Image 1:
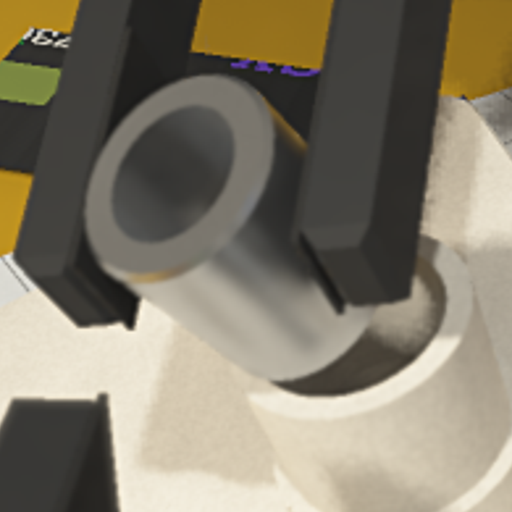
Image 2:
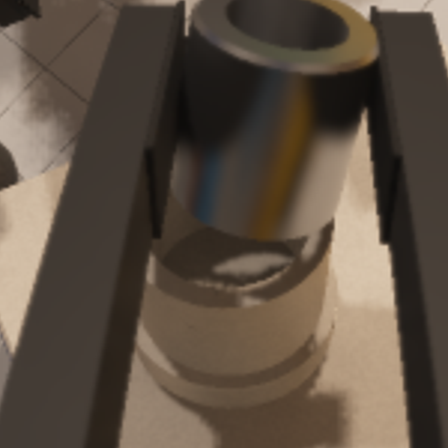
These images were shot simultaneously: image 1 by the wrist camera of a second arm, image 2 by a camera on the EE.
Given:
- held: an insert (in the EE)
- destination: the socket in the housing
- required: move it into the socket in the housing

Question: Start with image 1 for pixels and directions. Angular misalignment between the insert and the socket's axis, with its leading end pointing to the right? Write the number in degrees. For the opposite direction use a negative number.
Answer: 16
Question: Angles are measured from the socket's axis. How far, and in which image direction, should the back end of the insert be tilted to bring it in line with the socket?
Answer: 16° to the right
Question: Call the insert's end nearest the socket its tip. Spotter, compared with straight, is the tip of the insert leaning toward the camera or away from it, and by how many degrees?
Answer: Away from the camera, 11°
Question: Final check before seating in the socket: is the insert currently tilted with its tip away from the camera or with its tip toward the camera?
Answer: It is tilted with its tip 11° away from the camera.
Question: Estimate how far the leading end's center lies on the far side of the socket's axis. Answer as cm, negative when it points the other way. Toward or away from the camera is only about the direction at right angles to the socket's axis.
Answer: 0.13
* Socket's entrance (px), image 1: (348, 319)
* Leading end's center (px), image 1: (299, 287)
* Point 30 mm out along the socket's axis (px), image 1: (247, 87)
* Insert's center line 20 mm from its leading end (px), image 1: (187, 188)
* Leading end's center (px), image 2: (254, 184)
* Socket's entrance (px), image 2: (226, 213)
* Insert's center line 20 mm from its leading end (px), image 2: (283, 40)
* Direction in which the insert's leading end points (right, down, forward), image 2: [-0.17, 0.84, 0.52]
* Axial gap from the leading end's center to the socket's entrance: 0.58 cm
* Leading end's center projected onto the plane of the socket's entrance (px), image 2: (254, 211)
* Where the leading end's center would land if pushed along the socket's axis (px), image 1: (316, 325)
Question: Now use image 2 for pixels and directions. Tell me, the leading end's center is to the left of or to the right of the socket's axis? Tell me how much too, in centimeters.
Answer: Right, 0.36 cm
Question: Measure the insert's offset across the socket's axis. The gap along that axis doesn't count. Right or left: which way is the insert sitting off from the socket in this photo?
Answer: right
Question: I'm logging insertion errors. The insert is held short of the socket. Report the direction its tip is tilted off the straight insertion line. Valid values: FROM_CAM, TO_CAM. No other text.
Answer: TO_CAM
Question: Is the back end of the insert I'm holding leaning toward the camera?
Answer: No.
